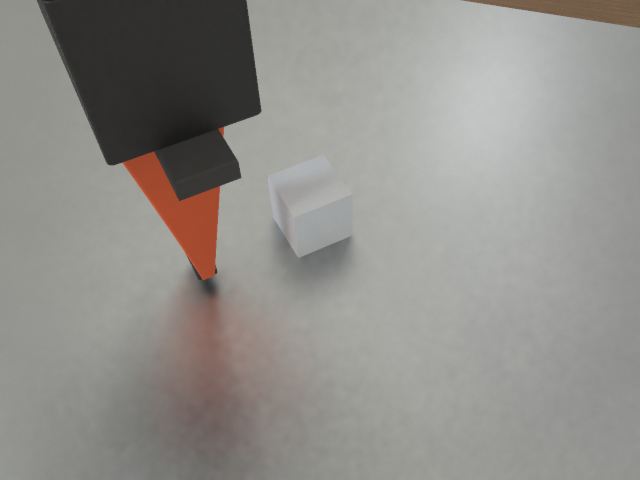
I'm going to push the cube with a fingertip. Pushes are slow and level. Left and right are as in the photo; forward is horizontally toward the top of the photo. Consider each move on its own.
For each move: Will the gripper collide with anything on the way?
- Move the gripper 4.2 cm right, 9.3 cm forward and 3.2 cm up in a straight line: No
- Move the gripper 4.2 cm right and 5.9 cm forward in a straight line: Yes
